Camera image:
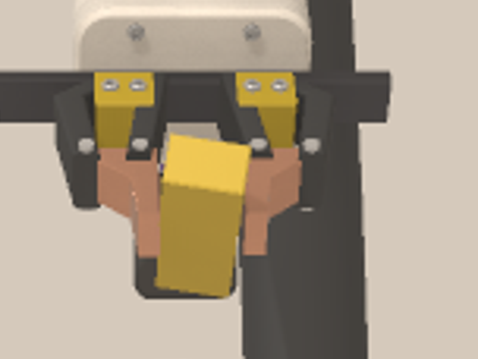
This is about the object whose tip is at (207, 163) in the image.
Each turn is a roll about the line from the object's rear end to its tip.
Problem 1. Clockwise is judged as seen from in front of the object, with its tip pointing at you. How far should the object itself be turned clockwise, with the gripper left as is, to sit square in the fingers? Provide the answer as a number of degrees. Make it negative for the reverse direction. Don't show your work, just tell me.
-10
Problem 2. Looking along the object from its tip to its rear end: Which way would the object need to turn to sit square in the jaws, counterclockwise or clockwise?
counterclockwise
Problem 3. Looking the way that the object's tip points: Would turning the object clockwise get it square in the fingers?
yes
